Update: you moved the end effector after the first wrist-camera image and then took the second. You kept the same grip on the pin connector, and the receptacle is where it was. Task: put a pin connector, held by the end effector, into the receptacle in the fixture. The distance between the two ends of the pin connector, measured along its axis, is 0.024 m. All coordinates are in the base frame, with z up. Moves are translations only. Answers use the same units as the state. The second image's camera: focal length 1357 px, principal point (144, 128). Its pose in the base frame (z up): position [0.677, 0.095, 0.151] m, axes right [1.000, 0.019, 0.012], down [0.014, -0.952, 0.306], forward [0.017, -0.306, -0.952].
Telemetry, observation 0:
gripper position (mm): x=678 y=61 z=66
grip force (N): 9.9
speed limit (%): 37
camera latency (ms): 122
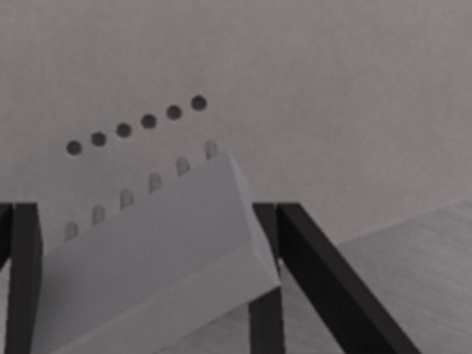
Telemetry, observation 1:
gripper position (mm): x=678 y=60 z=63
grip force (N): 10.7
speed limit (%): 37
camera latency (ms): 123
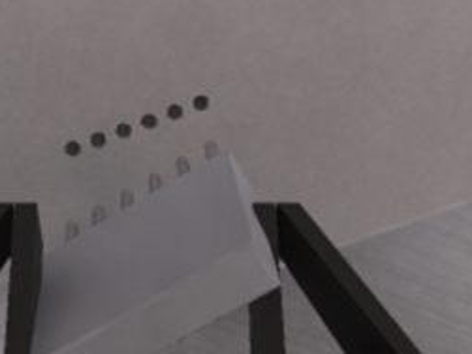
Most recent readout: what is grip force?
10.7 N
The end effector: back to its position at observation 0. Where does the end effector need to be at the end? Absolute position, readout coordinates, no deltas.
x=678 y=61 z=66
